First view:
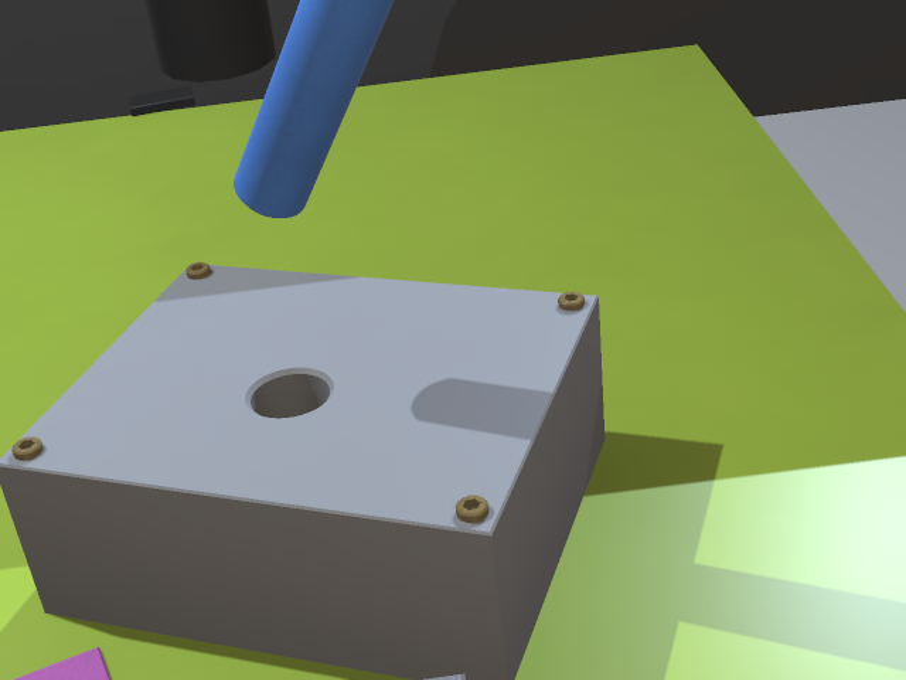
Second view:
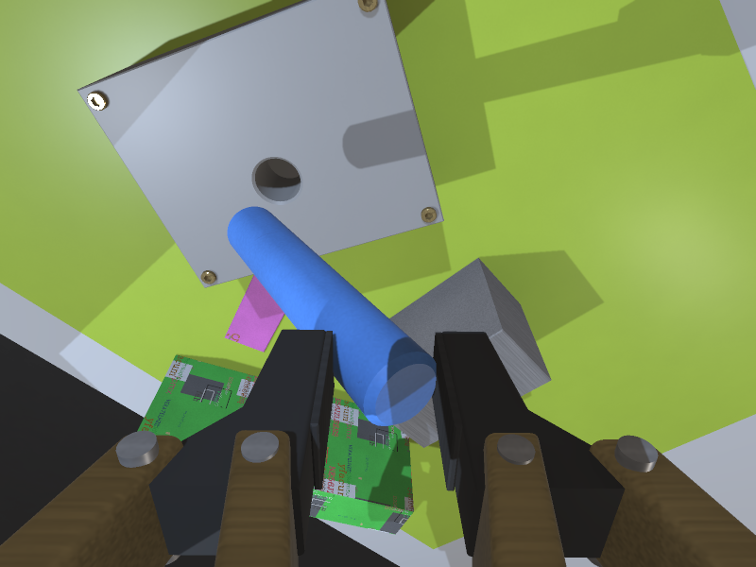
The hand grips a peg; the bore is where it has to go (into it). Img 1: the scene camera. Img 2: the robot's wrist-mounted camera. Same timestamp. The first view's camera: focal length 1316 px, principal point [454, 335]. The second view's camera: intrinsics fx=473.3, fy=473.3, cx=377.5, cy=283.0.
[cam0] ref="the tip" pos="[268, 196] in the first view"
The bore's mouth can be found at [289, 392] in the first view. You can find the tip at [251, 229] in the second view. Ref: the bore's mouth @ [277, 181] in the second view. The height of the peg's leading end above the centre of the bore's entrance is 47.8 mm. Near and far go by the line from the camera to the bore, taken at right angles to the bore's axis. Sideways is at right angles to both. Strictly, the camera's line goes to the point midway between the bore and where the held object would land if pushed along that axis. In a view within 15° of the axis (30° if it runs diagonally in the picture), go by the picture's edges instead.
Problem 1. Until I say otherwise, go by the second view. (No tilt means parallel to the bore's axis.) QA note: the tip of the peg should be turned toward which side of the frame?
Right

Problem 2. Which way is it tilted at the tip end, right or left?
left

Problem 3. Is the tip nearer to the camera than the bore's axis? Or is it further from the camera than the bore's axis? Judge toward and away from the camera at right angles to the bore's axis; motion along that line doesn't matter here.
Nearer

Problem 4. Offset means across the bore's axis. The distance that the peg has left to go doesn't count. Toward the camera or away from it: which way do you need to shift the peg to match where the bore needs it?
Away

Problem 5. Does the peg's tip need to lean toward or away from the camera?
It needs to lean toward the camera.

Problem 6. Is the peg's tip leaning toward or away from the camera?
It's leaning away from the camera.

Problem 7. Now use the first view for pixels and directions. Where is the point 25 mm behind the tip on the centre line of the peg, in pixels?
[304, 106]

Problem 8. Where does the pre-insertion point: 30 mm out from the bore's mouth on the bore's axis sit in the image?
[267, 277]

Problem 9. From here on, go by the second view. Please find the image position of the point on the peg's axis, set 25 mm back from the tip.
[280, 260]

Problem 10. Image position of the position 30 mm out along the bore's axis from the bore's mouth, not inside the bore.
[262, 215]

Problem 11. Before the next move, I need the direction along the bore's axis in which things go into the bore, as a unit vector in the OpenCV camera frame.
[0.00, -0.57, 0.82]

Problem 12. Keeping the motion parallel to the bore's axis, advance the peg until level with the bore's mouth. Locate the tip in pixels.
[277, 172]

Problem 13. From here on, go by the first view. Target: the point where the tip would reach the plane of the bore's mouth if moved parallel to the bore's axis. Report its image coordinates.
[303, 384]

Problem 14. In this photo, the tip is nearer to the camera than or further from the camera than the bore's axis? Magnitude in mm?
2.2 mm further

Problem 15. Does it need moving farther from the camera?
No.
